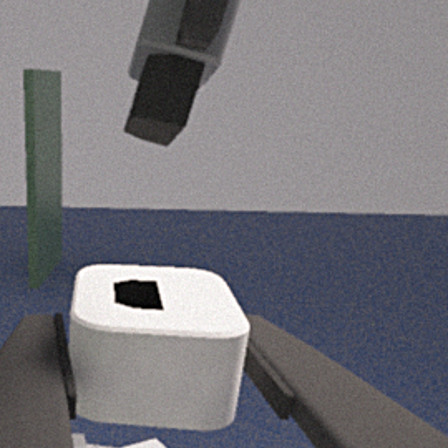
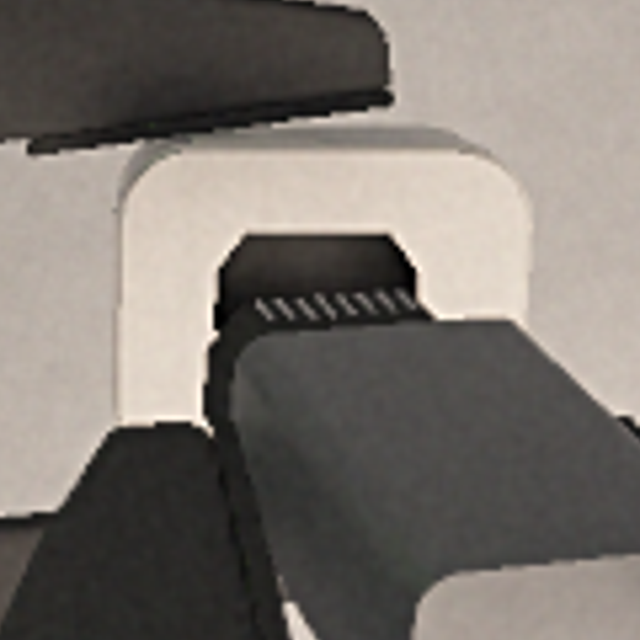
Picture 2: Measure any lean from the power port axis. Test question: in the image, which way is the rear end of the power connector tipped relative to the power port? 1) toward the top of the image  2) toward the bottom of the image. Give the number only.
2

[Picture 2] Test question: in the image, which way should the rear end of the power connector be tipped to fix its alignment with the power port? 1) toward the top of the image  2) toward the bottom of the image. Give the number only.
1

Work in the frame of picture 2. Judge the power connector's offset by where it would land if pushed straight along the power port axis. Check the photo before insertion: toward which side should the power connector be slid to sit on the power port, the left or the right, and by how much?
The right, 2.5 mm

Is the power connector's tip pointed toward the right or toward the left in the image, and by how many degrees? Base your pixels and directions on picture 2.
Toward the left, 15.4°
